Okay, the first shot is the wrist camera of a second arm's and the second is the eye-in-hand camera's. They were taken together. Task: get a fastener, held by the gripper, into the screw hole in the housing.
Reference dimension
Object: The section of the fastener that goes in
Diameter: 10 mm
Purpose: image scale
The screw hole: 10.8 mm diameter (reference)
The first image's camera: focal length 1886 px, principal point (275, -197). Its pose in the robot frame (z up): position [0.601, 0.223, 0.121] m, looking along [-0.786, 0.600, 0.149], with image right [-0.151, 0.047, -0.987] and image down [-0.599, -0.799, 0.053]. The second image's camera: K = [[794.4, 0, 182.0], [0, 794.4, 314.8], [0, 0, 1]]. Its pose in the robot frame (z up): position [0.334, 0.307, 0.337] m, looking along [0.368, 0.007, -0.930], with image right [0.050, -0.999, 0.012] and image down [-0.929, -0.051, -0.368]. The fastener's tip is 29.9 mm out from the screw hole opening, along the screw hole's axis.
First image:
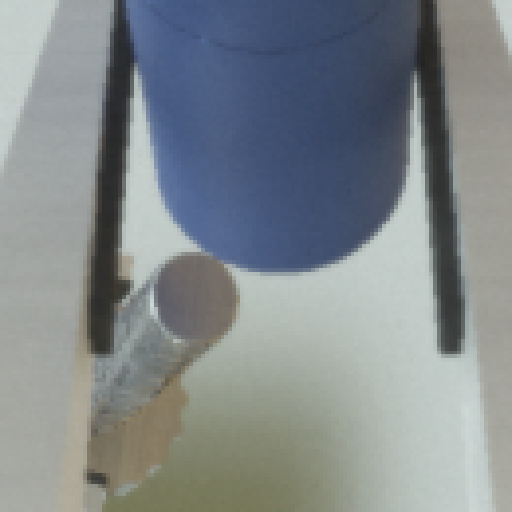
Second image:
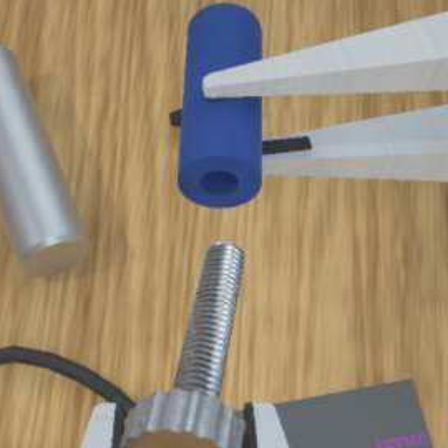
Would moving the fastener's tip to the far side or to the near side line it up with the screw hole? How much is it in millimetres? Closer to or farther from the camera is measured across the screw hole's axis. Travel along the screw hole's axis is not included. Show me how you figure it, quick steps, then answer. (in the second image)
The second image: tip at (225, 256), screw hole at (219, 183)
The first image: tip at (195, 297), screw hole at (281, 154)
Let g be the gap along the axis, d the offset away from the second image's camera, and s the offset to the right in the second image
s ≈ 2.1 mm
In the second image it looks 17.6 mm out along the axis: 0.78 g + 0.62 d = 17.6
In the first image it looks -9.6 mm across the axis (right is positive): 0.99 d - 0.13 s = -9.6
Solving: g = 30.1 mm, d = -9.4 mm
So: 9.4 mm to the far side

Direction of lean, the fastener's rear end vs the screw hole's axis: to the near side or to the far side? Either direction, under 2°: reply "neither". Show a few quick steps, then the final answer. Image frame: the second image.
If it were straight, the fastener would be seen about 57° from end-on
It's seen about 39° from end-on
Its rear end leans 57 - 39 = 18° to the near side, so its tip points to the far side
So: Near side

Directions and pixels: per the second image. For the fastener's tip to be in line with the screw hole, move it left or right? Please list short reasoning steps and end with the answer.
Tip at (225, 256), screw hole at (219, 183)
Gap along the axis ≈ 29.9 mm
Pushed straight in, it lands at (228, 160)
Its miss has a component of 7.9 px right
Scale that way ≈ 3.73 px/mm
Offset = 7.9 / 3.73 = 2.1 mm
So: Left
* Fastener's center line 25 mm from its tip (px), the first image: (144, 347)
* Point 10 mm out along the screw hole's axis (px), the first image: (283, 201)
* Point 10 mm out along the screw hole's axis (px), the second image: (218, 212)
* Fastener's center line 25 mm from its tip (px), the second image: (210, 326)
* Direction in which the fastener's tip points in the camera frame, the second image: [0.17, -0.68, 0.72]
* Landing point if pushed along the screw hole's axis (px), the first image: (175, 167)

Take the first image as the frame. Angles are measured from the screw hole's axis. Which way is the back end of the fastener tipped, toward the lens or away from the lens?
Away from the lens

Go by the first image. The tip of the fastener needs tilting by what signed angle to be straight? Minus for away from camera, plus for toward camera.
-11°
